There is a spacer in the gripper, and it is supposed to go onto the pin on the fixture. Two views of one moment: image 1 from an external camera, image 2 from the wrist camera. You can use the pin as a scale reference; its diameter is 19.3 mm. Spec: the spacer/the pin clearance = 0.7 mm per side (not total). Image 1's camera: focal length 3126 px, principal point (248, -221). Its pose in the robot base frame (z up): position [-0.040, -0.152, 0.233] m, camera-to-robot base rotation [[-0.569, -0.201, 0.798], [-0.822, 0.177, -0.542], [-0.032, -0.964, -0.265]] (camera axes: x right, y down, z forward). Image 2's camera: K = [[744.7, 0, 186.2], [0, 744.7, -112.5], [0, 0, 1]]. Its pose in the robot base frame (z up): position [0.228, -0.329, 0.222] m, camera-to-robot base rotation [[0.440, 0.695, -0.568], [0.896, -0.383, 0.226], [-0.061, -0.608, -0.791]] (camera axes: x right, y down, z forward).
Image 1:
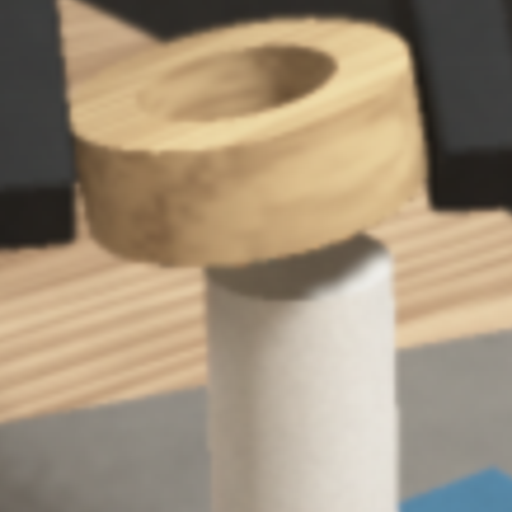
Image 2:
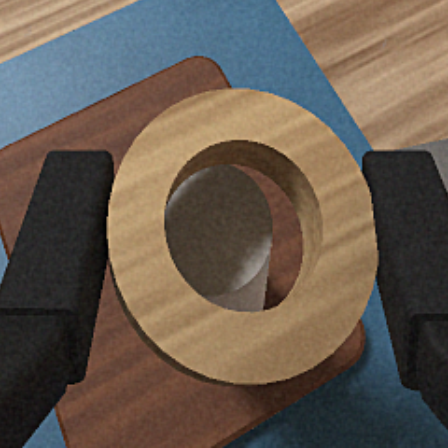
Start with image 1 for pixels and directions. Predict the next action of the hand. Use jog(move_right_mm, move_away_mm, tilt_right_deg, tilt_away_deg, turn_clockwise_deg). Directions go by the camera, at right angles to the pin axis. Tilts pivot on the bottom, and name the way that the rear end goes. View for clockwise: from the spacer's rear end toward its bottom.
jog(3.8, -2.8, 8, -1, 0)
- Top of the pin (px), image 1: (297, 261)
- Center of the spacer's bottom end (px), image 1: (257, 195)
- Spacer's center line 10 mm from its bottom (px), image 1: (240, 104)
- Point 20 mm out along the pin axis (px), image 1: (292, 76)
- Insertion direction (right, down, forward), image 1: [0.03, 0.96, 0.27]
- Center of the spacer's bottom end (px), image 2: (231, 238)
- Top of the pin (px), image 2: (209, 225)
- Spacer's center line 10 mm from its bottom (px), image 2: (241, 224)
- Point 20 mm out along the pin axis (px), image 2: (203, 186)
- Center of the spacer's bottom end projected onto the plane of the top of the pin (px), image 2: (232, 248)
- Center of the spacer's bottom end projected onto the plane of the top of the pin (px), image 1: (259, 250)
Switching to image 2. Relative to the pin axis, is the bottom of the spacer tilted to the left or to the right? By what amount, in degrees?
8 deg left
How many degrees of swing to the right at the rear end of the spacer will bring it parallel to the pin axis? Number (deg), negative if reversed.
-8
